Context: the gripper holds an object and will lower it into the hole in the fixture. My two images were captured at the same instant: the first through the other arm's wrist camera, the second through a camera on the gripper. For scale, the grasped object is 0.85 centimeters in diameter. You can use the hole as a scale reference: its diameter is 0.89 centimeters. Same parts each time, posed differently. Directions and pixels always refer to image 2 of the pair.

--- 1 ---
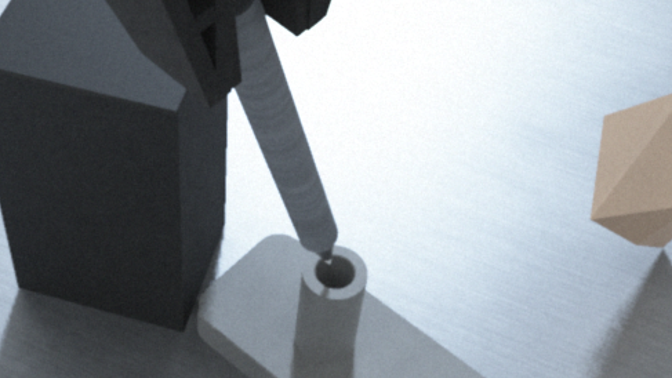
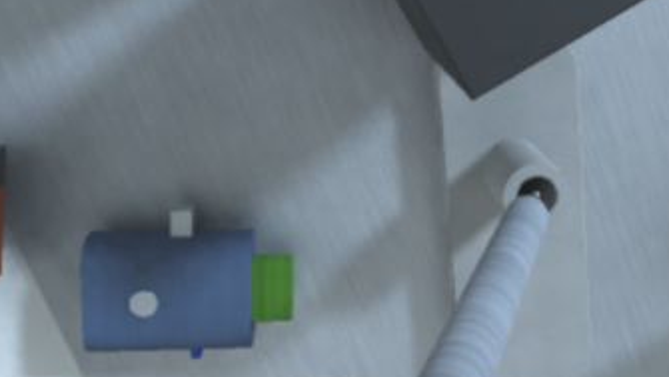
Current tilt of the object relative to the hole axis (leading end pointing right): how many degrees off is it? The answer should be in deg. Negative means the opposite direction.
+19
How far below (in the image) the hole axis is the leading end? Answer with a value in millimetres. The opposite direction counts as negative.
-1.4
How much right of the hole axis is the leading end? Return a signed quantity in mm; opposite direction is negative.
-0.7
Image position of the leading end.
(536, 193)
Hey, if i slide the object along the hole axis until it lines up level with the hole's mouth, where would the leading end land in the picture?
(533, 190)
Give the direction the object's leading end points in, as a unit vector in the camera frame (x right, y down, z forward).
[0.20, -0.17, 0.96]

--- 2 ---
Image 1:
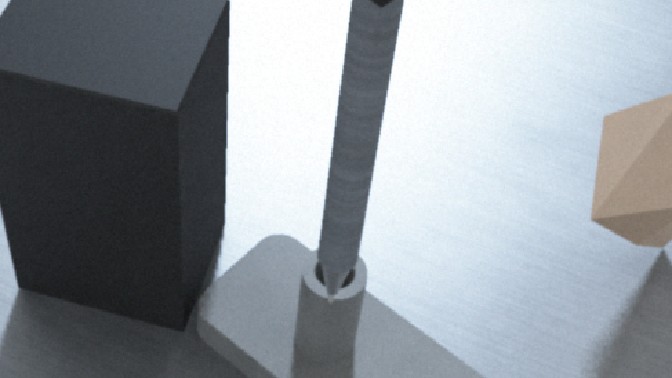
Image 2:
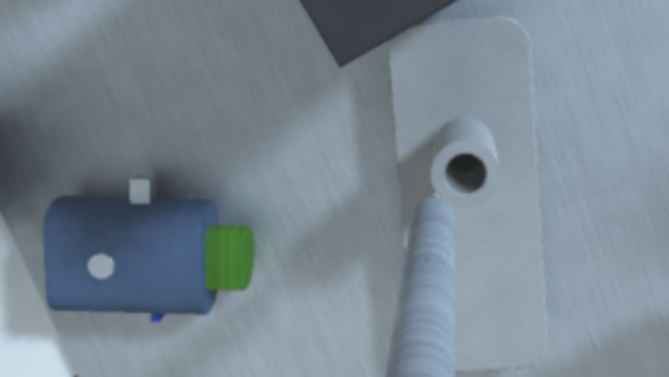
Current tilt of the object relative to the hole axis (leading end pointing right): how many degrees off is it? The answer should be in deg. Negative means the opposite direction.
0
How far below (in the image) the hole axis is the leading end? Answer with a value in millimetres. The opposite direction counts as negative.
+4.7
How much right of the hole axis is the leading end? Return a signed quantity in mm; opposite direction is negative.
-6.5
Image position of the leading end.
(435, 195)
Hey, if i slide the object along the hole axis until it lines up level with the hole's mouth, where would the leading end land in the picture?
(435, 195)
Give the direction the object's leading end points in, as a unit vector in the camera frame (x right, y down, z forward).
[0.00, -0.16, 0.99]

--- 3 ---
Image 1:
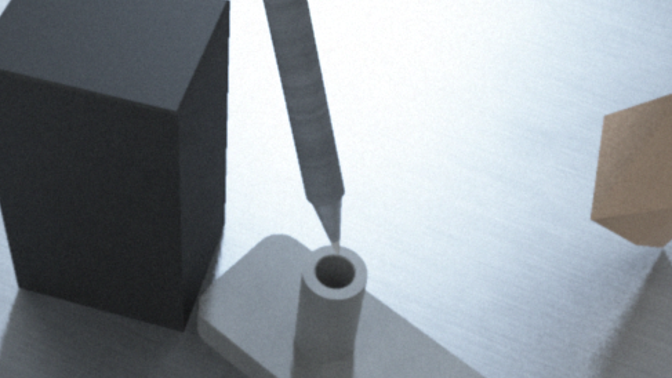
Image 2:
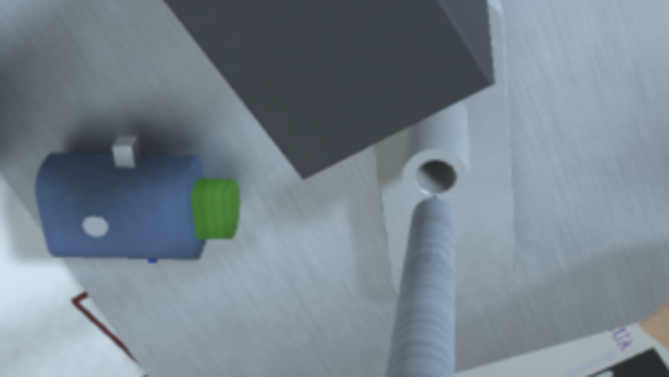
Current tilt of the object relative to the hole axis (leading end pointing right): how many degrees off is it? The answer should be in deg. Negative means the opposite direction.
+1
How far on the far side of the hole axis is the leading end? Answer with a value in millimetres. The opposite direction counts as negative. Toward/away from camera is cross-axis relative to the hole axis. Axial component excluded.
-0.1
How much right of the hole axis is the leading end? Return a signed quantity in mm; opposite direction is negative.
0.0
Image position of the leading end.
(435, 195)
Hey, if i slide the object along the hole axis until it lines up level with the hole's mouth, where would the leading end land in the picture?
(435, 177)
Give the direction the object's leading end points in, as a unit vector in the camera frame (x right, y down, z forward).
[0.00, -0.16, 0.99]
